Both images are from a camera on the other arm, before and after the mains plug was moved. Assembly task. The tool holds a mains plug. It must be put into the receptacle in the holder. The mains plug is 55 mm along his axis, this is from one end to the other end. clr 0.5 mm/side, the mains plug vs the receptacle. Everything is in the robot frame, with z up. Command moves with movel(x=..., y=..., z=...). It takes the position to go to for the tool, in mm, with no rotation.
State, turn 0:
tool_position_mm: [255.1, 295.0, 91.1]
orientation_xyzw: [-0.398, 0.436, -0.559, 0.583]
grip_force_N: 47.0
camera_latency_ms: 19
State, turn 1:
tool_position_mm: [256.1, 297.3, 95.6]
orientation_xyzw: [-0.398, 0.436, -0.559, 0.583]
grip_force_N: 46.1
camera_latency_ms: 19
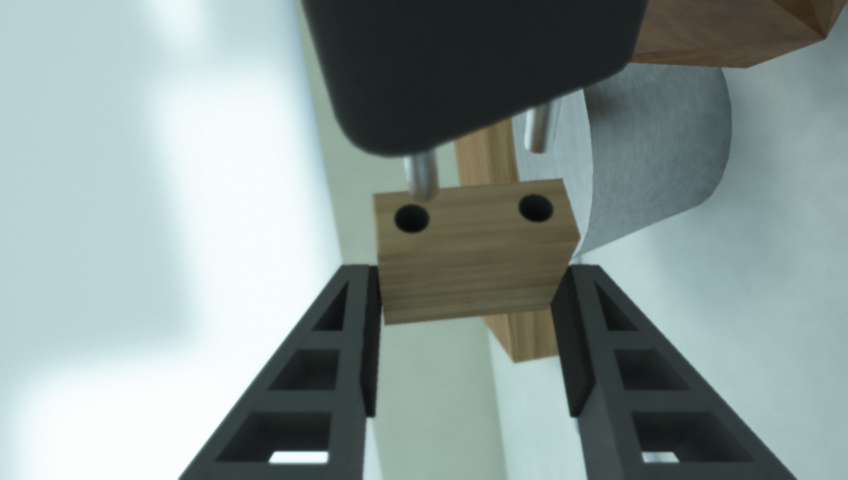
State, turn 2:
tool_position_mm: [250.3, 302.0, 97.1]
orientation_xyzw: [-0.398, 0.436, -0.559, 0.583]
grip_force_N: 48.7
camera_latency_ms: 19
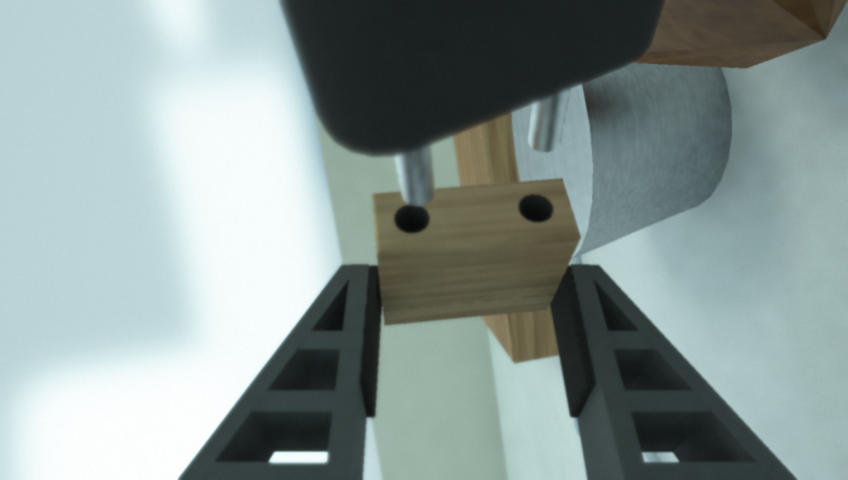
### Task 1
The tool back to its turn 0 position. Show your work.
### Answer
Now at [250.3, 302.0, 97.1]
Move by [4.8, -7.0, -6.0]
x: 250.3 + 4.8 = 255.1
y: 302.0 - 7.0 = 295.0
z: 97.1 - 6.0 = 91.1
Answer: movel(x=255.1, y=295.0, z=91.1)
